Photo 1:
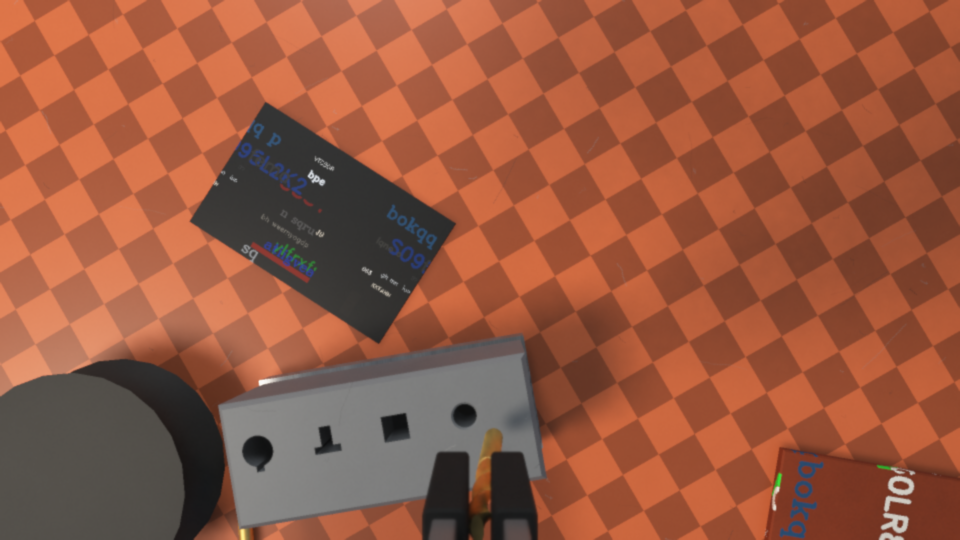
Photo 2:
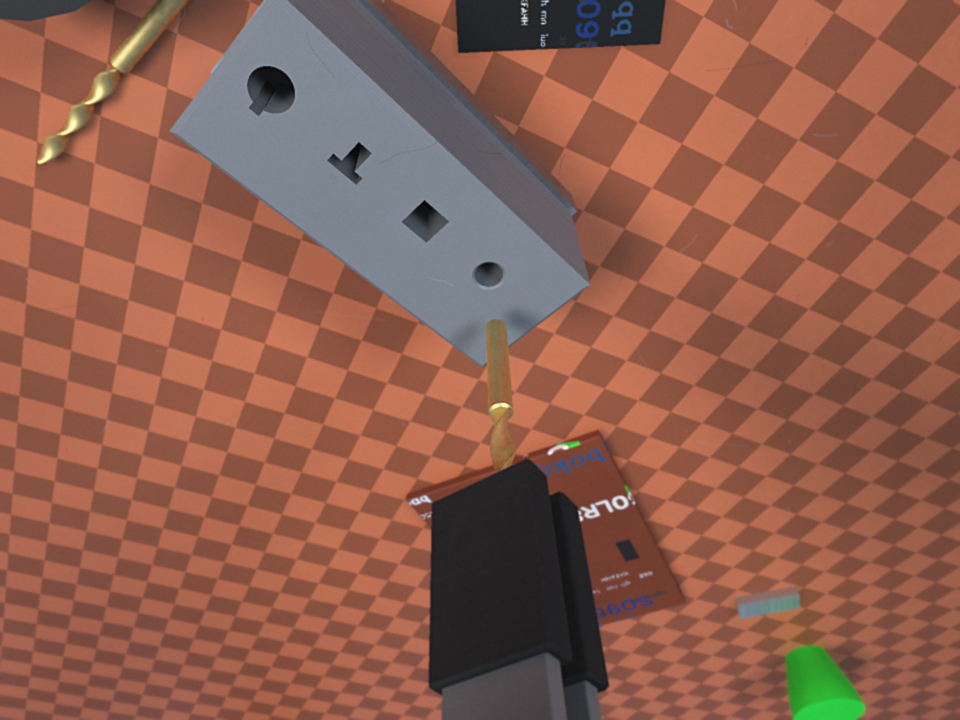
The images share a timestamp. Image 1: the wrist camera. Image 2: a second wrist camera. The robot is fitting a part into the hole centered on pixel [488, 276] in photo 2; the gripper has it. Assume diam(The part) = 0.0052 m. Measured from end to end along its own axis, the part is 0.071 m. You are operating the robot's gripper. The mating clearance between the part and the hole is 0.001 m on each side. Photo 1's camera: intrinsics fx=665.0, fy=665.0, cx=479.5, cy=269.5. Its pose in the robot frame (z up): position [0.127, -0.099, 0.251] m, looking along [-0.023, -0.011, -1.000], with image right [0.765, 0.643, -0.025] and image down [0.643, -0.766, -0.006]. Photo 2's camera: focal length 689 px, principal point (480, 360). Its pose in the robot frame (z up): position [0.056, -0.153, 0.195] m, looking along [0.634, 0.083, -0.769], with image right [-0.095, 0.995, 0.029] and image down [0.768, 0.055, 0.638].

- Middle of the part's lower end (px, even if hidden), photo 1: (493, 436)
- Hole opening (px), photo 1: (464, 416)
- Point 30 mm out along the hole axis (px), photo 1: (459, 441)
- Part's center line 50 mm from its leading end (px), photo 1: (484, 492)
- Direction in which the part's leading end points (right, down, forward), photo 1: [0.06, 0.02, 1.00]
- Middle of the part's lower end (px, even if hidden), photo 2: (495, 326)
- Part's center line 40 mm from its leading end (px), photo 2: (502, 441)
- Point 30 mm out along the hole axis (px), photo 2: (494, 352)
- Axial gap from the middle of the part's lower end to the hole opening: 0.008 m
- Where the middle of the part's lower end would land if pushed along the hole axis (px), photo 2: (494, 307)
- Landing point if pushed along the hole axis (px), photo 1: (493, 430)
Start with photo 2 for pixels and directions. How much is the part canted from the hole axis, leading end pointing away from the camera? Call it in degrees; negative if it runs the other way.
2
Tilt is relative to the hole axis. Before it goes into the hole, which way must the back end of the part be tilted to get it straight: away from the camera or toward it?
The back end must be tilted 2° away from the camera.
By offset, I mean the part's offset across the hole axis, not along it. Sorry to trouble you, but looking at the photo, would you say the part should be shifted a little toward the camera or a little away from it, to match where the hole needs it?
toward
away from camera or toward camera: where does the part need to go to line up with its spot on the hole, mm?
toward camera, 10 mm
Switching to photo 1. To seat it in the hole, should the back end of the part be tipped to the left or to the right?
right
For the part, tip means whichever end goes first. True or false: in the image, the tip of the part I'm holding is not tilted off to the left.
True
